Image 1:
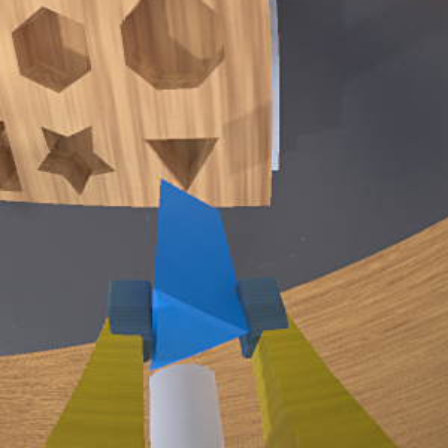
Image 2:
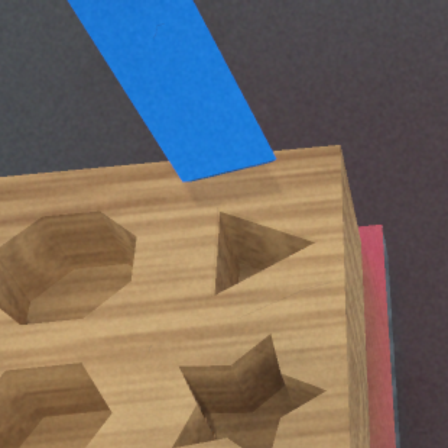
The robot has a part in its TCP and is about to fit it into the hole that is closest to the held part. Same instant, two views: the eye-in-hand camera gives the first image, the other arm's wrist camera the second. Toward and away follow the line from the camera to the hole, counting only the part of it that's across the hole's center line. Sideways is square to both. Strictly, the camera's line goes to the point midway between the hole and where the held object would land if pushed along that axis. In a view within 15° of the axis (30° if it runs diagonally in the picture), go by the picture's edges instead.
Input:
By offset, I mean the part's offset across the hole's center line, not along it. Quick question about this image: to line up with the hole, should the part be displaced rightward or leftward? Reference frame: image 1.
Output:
It should be displaced leftward.
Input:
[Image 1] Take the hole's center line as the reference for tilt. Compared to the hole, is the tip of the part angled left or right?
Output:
Left.
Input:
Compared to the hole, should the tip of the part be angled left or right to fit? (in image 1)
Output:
Right.
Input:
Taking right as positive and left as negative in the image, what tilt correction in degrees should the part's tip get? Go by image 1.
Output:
5°
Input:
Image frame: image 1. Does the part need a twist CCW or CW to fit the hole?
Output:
It needs a 35° twist CCW.
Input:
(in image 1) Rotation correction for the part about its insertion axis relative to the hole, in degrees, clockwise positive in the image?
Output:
-35
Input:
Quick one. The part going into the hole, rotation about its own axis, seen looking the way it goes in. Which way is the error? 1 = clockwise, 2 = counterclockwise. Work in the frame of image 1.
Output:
1
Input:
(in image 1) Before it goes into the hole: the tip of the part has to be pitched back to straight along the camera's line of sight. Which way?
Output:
Toward the lens
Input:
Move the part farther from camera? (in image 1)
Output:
No
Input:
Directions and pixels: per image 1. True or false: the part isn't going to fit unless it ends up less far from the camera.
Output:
True
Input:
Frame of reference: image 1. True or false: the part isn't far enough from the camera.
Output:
False
